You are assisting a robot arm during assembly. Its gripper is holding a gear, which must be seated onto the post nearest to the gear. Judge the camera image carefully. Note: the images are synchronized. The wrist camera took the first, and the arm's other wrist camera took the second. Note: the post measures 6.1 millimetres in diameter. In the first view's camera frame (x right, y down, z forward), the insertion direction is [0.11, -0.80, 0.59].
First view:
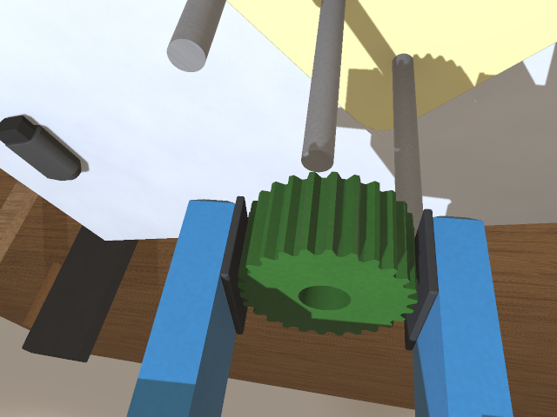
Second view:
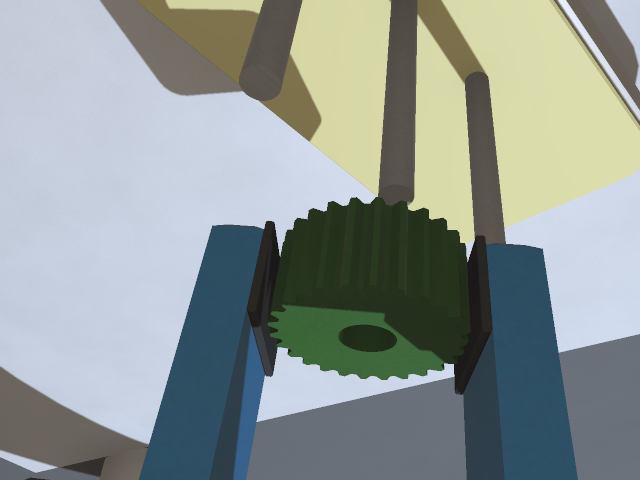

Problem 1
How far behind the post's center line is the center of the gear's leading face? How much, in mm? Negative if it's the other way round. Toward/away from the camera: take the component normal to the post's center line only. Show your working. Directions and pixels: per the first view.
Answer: The first view: leading end at (329, 225), post at (317, 161)
The second view: leading end at (373, 257), post at (396, 196)
Let g be the gap along the axis, d the offset away from the first view's camera, and s the offset to the right in the first view
s ≈ 3.2 mm
In the first view it looks 10.8 mm out along the axis: 0.74 g + 0.68 d - 0.02 s = 10.8
In the second view it looks 9.5 mm out along the axis: 0.75 g - 0.66 d - 0.05 s = 9.5
Solving: g = 13.8 mm, d = 1.0 mm
Answer: 1.0
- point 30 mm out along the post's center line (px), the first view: (302, 306)
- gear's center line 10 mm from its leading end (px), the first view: (326, 276)
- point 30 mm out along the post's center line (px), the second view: (389, 359)
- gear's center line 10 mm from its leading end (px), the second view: (369, 313)
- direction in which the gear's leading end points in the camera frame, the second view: [0.11, -0.80, 0.59]
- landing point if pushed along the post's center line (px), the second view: (377, 190)
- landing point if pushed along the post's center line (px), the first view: (334, 166)
